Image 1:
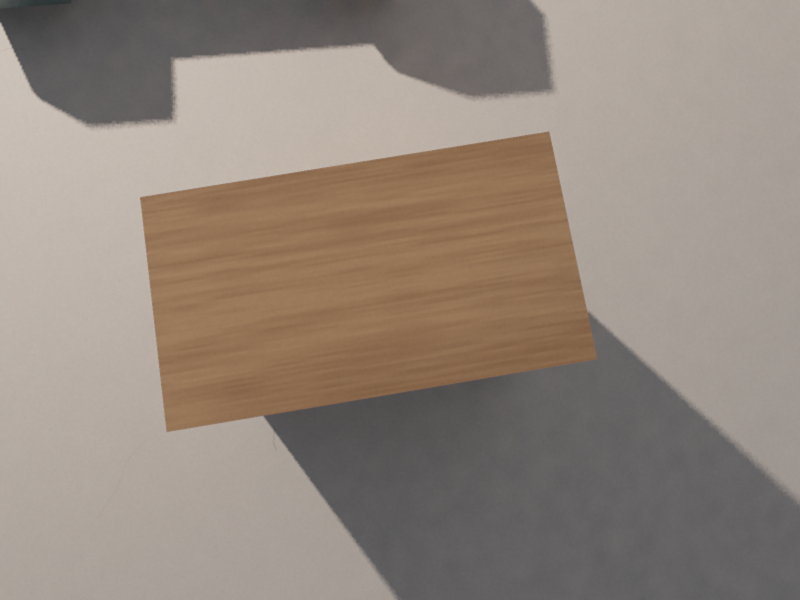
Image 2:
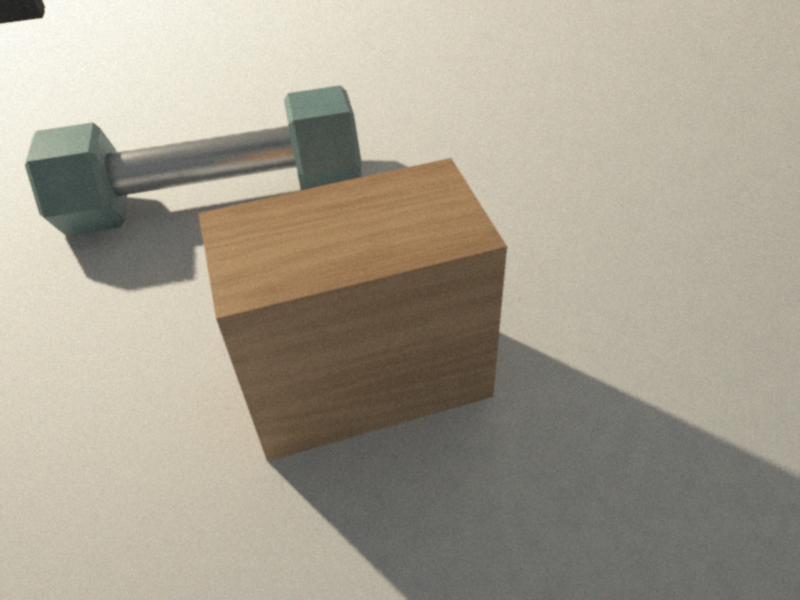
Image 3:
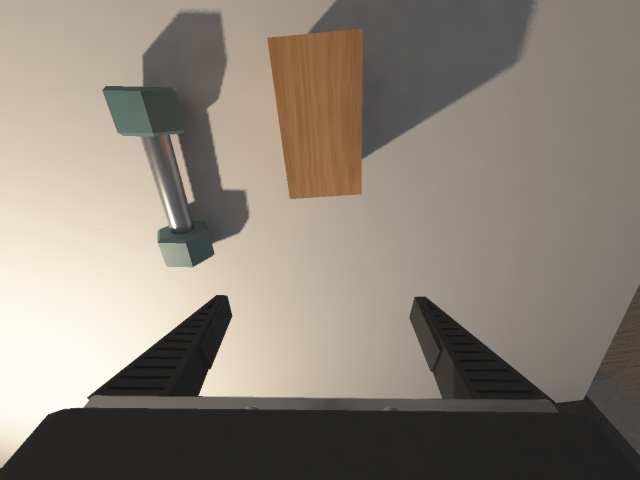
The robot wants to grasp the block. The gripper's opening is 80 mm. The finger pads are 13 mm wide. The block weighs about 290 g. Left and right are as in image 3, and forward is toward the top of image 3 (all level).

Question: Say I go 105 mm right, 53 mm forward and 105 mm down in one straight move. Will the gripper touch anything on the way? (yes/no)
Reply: no
